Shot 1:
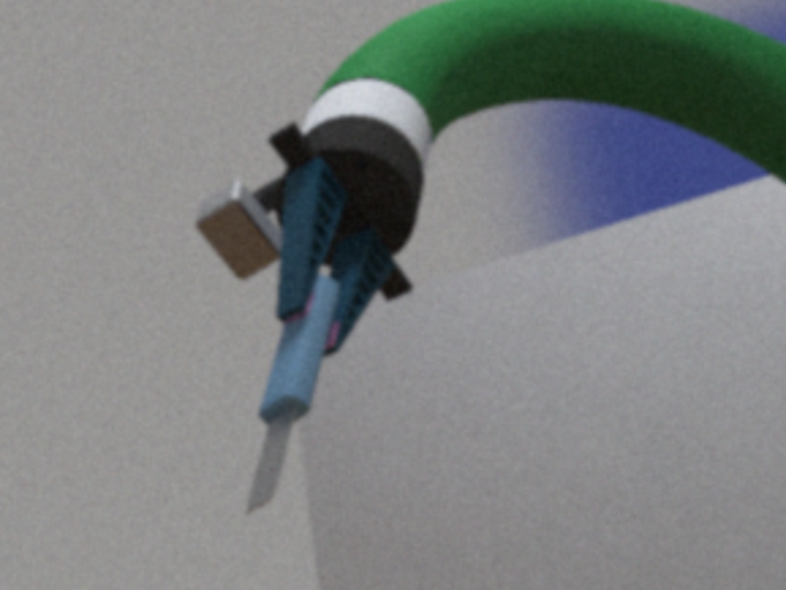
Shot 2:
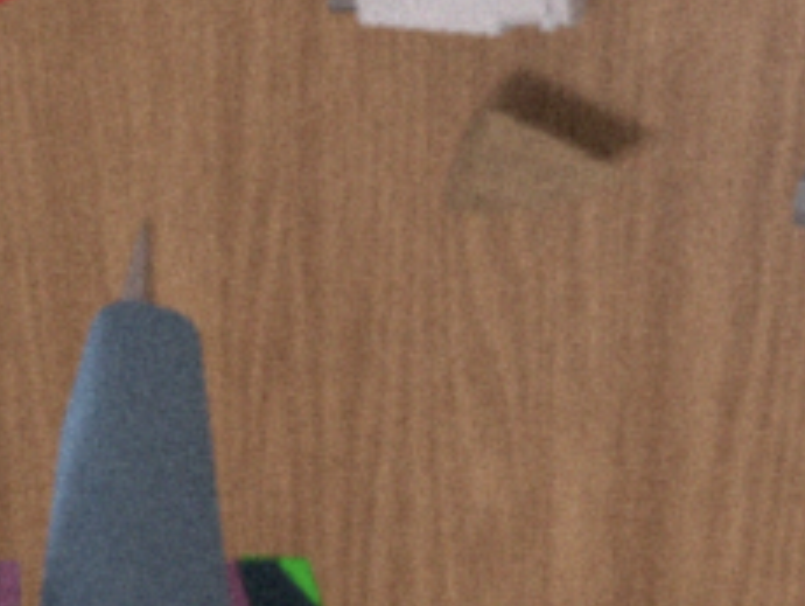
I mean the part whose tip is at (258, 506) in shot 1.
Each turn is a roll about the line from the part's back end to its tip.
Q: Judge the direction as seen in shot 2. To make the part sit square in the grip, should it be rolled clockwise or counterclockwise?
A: Counterclockwise
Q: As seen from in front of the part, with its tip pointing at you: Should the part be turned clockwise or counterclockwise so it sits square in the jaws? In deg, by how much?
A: 14° clockwise
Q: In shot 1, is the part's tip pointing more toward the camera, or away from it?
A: Toward
